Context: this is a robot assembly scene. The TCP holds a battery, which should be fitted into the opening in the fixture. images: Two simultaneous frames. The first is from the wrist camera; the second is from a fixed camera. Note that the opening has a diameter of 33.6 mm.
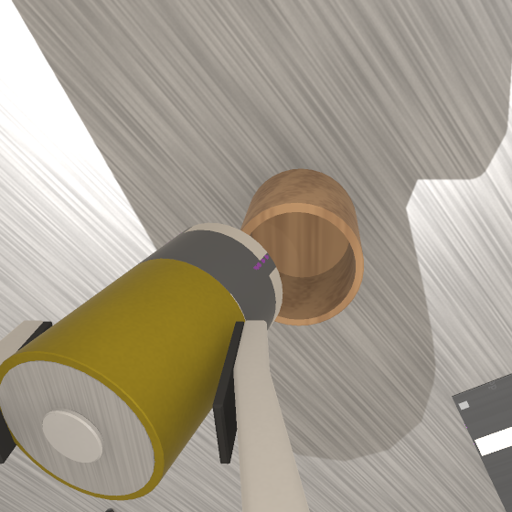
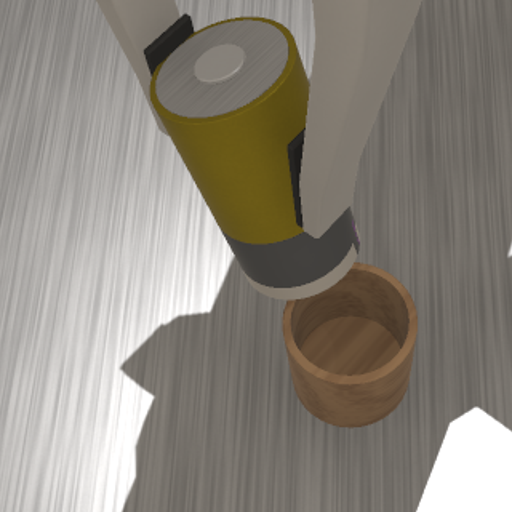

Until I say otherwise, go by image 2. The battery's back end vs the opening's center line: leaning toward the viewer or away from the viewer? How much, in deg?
Away, 10°
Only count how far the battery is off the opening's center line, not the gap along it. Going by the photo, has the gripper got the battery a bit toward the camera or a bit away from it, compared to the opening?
A bit away from the camera, 15 mm.
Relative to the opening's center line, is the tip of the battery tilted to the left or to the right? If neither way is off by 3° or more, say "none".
Right
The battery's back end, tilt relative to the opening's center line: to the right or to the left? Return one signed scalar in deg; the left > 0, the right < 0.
12
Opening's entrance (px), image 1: [297, 268]
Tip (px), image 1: [224, 282]
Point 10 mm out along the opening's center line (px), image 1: [296, 283]
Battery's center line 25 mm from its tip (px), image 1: [177, 329]
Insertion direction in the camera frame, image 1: [0.00, -0.54, 0.84]
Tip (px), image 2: [301, 251]
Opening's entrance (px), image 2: [349, 320]
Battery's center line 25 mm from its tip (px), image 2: [273, 187]
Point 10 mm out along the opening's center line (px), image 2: [349, 304]
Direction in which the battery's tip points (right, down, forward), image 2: [0.26, 0.50, 0.83]
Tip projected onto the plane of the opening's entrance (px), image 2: [304, 278]
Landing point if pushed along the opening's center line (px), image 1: [232, 260]
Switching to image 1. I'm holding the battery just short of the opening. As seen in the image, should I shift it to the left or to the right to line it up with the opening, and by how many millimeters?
To the right, 19 mm
